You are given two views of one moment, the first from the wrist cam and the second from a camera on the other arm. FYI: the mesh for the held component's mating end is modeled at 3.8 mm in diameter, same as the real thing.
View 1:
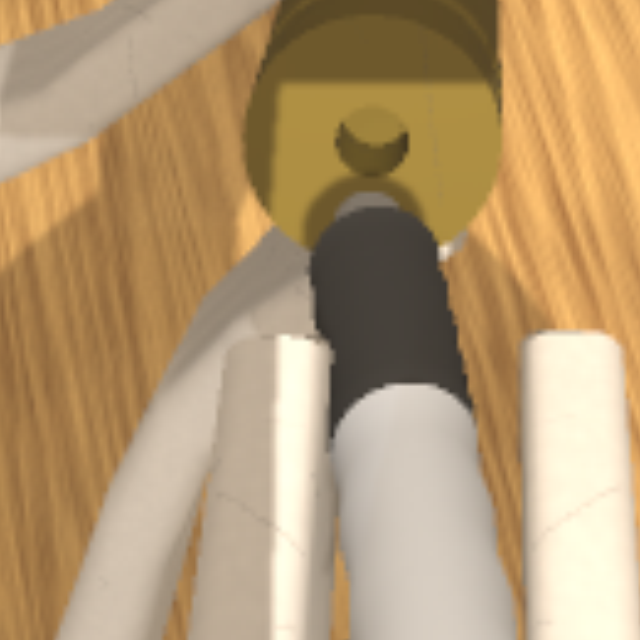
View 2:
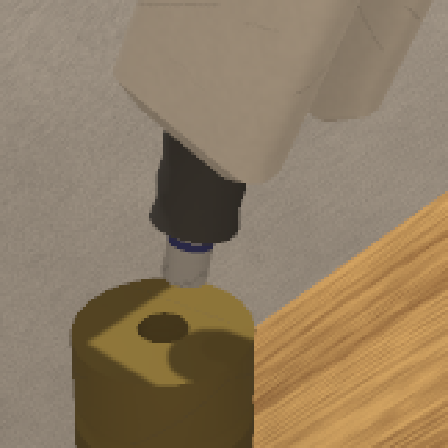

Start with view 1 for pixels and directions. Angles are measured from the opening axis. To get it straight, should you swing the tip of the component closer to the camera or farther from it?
farther

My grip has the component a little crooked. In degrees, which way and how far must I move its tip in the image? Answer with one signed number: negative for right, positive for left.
-9°

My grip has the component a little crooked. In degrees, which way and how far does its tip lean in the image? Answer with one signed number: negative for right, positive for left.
9°

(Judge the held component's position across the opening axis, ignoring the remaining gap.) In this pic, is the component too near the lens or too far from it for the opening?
Too far
